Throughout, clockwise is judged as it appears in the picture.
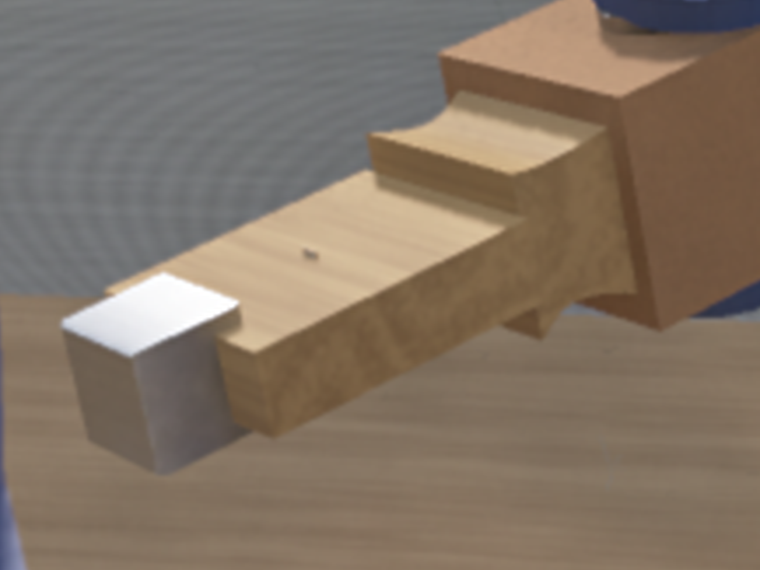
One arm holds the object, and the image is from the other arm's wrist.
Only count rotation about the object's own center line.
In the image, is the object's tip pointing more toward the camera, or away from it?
Toward
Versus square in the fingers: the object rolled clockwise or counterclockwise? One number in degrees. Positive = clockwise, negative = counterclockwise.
-11
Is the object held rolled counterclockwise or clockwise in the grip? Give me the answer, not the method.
Counterclockwise
